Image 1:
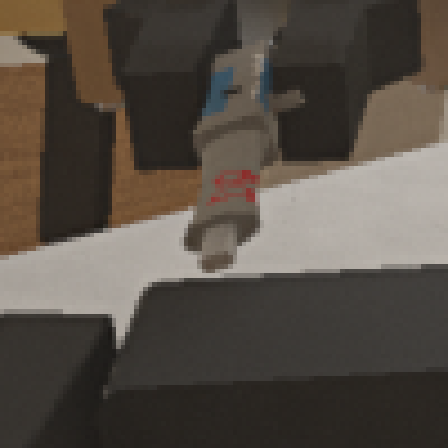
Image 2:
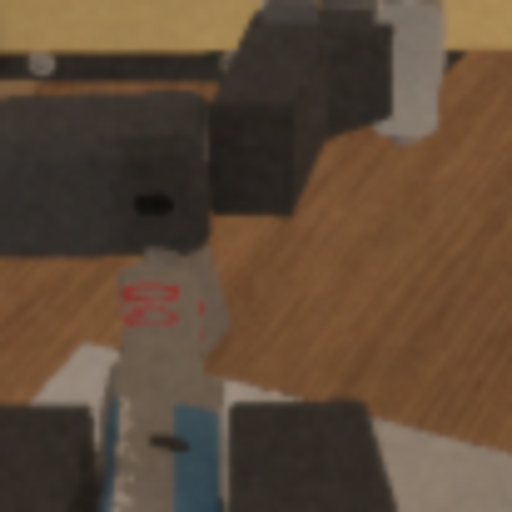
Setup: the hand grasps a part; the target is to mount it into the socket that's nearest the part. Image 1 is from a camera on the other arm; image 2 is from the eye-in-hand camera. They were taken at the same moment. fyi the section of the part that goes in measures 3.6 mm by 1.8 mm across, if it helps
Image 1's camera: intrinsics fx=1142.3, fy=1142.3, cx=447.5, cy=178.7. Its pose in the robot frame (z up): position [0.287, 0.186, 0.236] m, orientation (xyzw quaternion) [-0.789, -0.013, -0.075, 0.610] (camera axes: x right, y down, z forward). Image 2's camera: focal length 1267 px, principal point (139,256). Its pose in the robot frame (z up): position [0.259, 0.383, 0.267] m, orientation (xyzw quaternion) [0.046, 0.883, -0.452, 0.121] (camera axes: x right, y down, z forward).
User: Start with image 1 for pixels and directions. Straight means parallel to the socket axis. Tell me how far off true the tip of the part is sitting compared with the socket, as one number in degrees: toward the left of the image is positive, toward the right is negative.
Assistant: -3°
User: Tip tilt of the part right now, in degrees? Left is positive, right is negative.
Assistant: -3°
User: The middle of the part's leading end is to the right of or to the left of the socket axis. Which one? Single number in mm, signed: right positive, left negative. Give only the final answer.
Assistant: -1.6
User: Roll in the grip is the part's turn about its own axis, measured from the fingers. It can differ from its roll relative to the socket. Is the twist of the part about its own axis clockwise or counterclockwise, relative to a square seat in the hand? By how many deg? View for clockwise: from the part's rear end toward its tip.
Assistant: Can't tell exactly from this view: probably between 34° clockwise and 4° clockwise. A closer look or another angle would help.
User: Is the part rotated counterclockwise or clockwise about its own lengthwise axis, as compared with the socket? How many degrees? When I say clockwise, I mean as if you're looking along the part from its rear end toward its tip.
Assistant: Hard to tell from this view: probably between 38° clockwise and 8° clockwise. I'd look again from closer, or from another side.
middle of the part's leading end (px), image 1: (216,262)
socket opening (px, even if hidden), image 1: (216,337)
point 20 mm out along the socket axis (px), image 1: (244,224)
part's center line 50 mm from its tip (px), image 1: (248,72)
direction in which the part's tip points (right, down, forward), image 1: [0.10, 0.44, -0.89]
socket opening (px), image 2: (153,205)
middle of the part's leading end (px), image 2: (163,258)
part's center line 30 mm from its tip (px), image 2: (159,436)
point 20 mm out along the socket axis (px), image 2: (138,294)
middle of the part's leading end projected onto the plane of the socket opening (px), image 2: (170,204)
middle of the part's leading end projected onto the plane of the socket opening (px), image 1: (195,339)
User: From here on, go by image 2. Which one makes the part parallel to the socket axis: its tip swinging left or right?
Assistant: right
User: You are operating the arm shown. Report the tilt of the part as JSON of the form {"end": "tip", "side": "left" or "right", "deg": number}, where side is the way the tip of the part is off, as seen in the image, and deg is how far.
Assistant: {"end": "tip", "side": "left", "deg": 3}
